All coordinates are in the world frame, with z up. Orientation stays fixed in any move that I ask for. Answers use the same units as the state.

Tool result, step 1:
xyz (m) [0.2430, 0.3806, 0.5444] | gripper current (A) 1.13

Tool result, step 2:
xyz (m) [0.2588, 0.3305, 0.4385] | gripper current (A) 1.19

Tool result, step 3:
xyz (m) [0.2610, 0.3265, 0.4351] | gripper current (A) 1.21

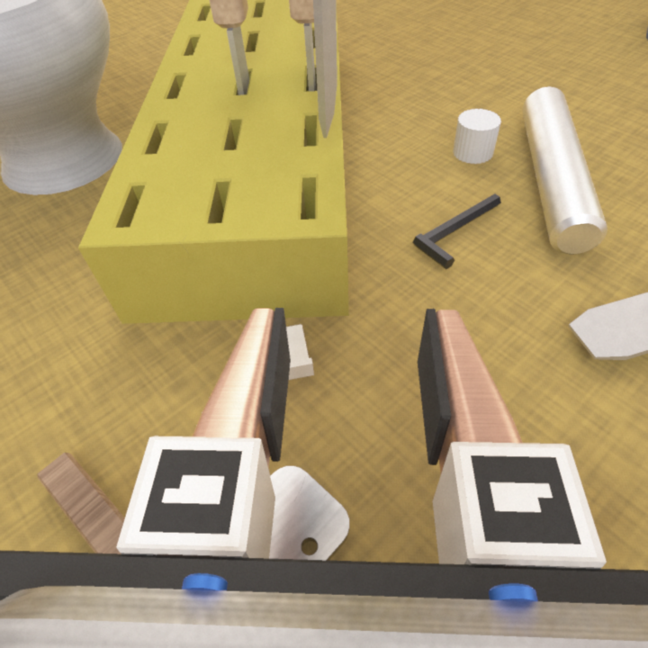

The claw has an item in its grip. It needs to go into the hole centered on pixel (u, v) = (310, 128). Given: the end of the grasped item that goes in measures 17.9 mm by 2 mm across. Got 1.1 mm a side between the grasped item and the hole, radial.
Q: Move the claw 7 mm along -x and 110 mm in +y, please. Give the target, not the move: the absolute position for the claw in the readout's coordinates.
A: [0.2540, 0.4365, 0.4351]
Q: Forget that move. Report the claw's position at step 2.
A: [0.2588, 0.3305, 0.4385]
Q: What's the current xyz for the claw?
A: [0.2610, 0.3265, 0.4351]
